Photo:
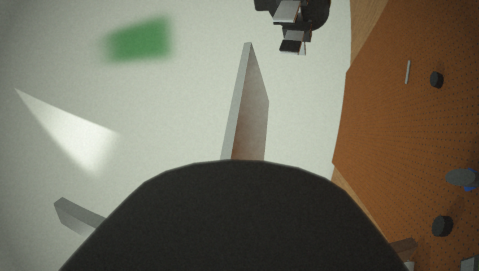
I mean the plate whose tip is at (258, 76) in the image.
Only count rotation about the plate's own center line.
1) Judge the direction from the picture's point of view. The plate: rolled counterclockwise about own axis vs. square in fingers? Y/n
Yes
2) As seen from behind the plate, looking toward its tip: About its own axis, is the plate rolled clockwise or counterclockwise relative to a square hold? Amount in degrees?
20 degrees counterclockwise
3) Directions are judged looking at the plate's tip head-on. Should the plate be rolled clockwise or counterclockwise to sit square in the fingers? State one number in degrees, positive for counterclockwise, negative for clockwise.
+20
